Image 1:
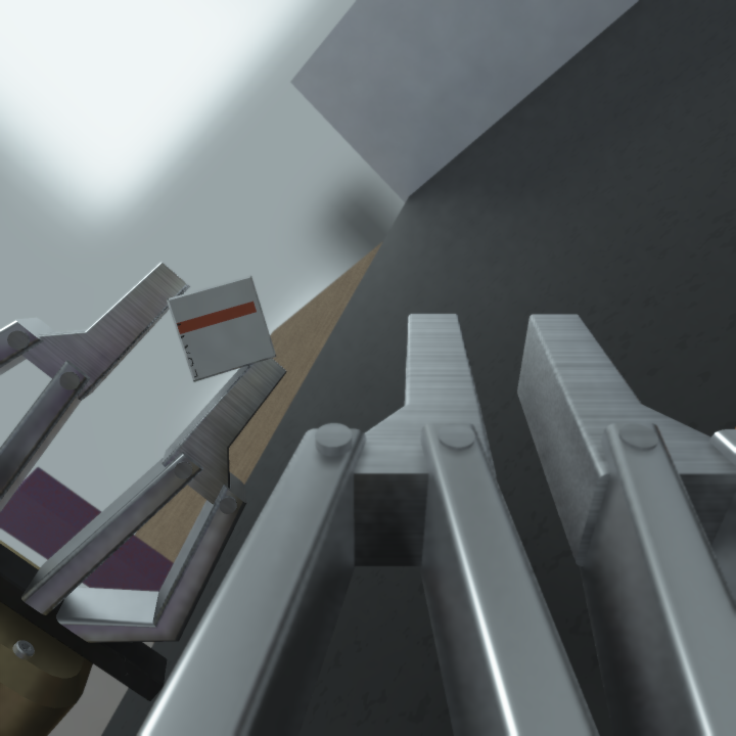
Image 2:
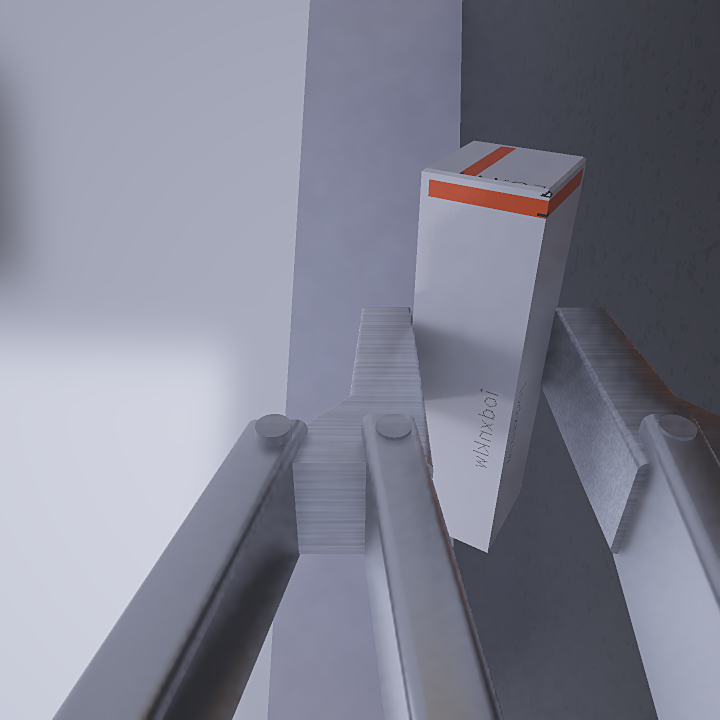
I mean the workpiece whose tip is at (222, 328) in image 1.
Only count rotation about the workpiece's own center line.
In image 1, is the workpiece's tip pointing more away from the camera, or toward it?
Toward
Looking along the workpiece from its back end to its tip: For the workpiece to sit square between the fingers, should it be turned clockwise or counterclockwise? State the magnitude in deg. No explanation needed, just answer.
Clockwise, 31°
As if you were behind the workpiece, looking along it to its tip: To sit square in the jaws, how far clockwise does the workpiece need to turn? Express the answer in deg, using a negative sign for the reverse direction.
31
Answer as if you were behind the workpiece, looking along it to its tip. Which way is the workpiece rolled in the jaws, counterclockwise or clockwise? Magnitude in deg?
Counterclockwise, 31°
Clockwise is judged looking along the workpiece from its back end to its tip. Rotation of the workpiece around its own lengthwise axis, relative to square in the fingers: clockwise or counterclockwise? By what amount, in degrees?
Counterclockwise, 31°
